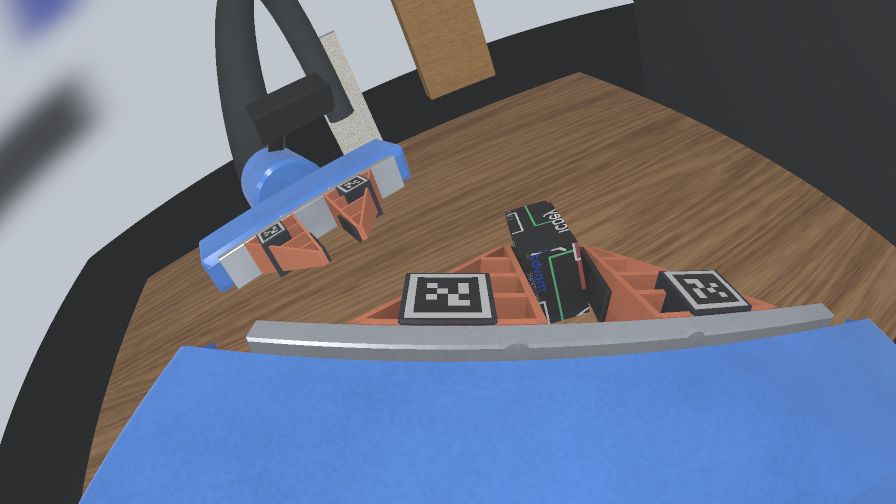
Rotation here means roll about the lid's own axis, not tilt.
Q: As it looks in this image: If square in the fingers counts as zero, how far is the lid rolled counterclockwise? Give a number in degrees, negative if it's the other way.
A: 18
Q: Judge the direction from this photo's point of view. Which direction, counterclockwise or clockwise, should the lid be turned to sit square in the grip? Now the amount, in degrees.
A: clockwise, 18°
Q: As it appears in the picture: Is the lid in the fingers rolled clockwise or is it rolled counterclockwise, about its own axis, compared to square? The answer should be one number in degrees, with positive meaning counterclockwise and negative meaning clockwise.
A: 18
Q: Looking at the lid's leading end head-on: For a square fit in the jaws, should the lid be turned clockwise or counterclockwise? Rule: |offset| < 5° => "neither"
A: counterclockwise
